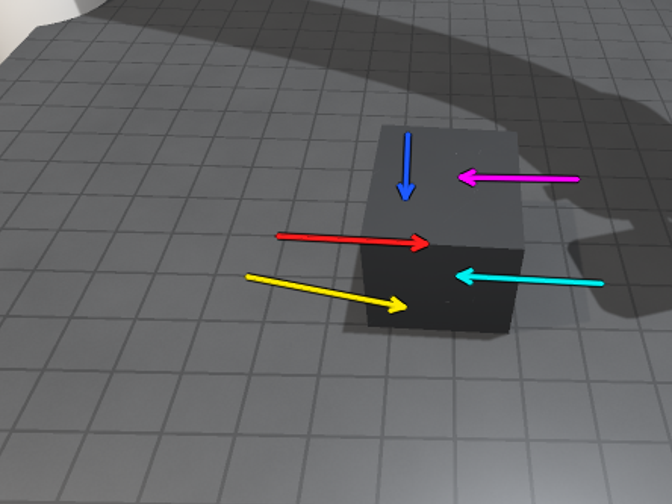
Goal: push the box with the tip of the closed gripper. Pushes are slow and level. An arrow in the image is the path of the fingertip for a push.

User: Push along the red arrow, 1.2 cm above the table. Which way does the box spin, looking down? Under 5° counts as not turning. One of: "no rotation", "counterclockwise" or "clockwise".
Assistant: no rotation
